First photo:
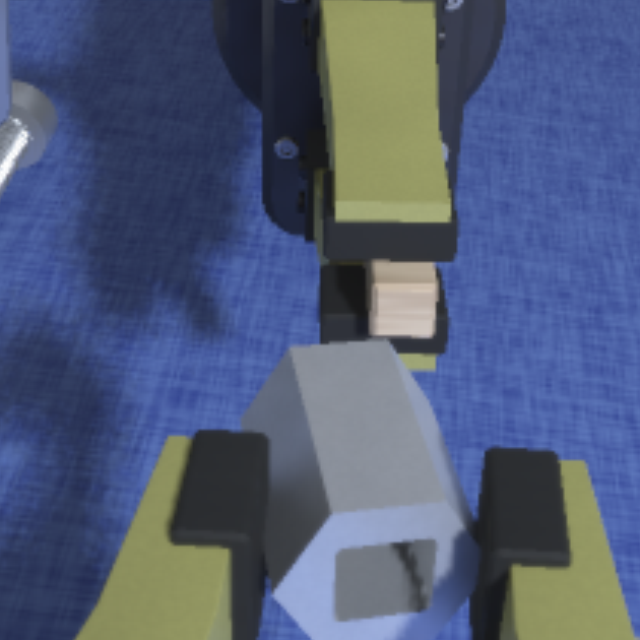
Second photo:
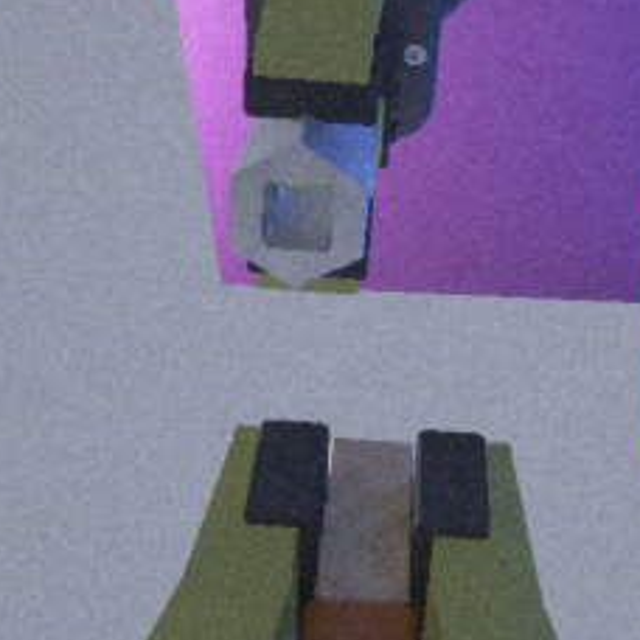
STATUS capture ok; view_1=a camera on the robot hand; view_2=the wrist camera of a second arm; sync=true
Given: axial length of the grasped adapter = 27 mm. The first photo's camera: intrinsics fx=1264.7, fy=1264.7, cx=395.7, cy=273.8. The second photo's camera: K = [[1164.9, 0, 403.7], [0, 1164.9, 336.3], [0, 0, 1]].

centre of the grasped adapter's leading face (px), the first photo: (335, 409)
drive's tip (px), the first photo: (403, 314)
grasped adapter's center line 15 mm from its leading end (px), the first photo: (361, 497)
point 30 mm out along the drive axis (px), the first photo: (419, 448)
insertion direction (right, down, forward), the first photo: [-0.06, -0.54, 0.84]
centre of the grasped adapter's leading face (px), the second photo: (297, 217)
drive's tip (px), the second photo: (371, 465)
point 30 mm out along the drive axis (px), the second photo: (380, 322)
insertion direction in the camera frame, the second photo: [-0.02, 0.58, -0.82]
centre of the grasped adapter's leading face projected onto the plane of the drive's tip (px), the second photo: (264, 384)
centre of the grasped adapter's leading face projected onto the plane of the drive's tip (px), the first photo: (330, 237)
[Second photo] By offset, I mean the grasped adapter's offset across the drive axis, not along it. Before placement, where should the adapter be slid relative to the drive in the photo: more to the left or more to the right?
It should be slid more to the right.
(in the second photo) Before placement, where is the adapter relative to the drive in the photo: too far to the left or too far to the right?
It's too far to the left.
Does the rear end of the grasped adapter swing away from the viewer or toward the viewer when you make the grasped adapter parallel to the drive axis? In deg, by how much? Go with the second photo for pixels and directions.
toward, 9.0°
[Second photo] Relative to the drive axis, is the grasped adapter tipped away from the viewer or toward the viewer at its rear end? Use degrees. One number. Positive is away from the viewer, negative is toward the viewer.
+9.0
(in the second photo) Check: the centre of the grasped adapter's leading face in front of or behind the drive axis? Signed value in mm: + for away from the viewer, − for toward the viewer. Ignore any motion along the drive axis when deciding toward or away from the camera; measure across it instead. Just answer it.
-10
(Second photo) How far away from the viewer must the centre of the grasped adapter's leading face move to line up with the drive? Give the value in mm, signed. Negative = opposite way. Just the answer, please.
+10
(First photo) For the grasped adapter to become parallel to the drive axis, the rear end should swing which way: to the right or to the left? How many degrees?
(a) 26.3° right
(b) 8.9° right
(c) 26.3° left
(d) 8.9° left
d
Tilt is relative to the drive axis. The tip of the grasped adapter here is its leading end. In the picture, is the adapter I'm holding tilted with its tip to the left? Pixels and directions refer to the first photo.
Yes
